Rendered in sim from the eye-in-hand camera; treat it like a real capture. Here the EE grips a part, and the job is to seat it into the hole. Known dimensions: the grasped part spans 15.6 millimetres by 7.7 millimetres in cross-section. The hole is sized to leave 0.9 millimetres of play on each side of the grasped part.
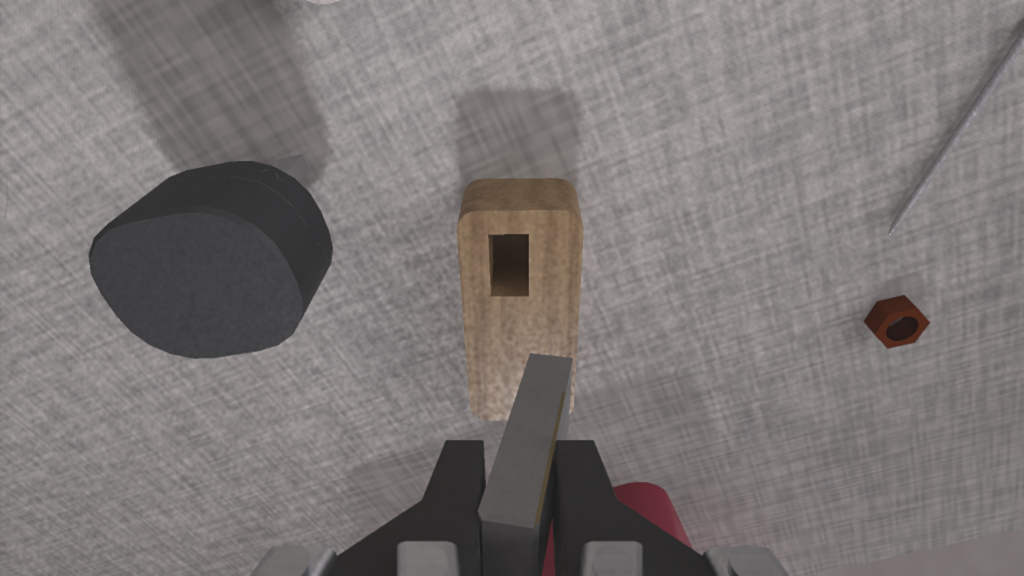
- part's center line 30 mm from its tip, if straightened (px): (559, 535)

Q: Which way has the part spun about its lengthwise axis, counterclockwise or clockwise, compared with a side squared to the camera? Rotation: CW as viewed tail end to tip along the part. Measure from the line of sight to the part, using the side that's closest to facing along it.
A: counterclockwise
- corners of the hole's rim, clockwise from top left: (488, 234), (528, 234), (528, 296), (490, 296)
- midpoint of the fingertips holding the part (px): (519, 481)

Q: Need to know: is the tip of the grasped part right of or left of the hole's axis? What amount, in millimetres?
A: right, 8.1 mm

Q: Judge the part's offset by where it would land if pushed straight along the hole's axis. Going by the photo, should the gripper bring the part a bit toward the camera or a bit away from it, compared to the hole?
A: A bit toward the camera, 3.3 mm.
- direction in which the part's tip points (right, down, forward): [0.19, -0.43, 0.88]
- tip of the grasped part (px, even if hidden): (550, 389)
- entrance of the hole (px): (509, 266)
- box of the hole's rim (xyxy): [488, 234, 528, 296]
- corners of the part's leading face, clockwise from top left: (534, 354), (569, 358), (565, 422), (532, 417)

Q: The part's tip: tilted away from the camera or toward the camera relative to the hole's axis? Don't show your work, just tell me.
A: away
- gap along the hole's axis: 39.0 mm
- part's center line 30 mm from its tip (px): (519, 514)
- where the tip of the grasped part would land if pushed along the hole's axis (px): (543, 277)
